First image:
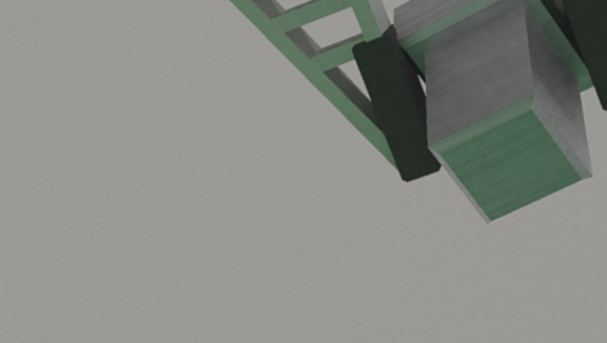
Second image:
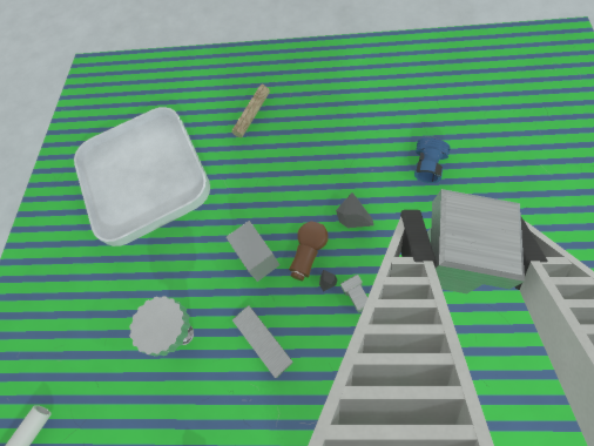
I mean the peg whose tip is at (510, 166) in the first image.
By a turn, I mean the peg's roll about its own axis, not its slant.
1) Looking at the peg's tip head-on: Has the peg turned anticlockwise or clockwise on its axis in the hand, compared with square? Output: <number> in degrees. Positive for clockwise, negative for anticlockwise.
-10
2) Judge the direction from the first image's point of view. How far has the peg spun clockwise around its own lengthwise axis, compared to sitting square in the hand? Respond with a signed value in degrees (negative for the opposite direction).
-10
